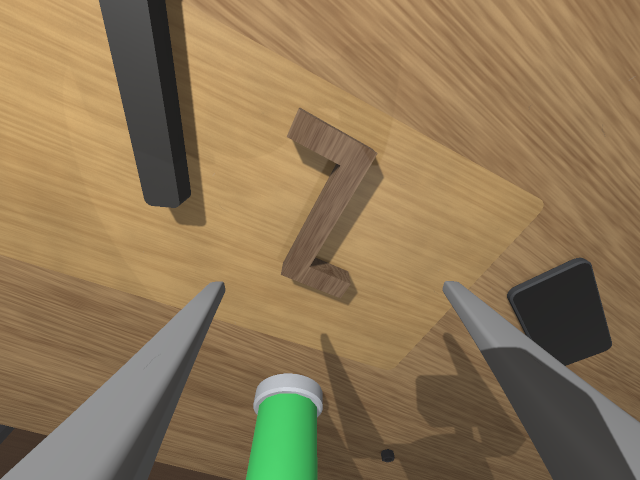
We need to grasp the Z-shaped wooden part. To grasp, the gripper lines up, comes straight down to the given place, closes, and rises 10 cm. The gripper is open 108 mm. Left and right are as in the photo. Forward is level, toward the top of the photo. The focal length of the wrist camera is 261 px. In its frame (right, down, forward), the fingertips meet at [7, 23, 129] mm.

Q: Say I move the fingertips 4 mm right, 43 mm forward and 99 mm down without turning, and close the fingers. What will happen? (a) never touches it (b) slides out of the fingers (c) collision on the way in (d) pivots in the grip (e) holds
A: e

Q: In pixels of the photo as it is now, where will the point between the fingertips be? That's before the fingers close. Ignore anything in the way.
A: [333, 155]

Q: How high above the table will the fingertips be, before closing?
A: 8 mm

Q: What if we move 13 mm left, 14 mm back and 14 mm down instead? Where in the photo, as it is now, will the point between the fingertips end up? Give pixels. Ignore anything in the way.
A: [310, 289]

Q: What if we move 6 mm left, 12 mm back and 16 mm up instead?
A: [324, 328]
